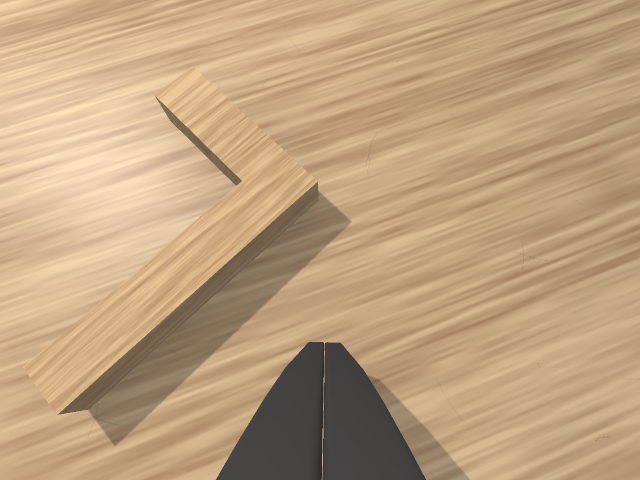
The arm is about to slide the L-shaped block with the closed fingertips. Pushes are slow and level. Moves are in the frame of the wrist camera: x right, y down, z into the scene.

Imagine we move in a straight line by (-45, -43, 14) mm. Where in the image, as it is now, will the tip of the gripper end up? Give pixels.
(202, 232)

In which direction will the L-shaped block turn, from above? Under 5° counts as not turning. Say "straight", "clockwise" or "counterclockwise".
straight

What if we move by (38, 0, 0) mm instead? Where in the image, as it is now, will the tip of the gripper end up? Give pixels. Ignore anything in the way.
(436, 357)
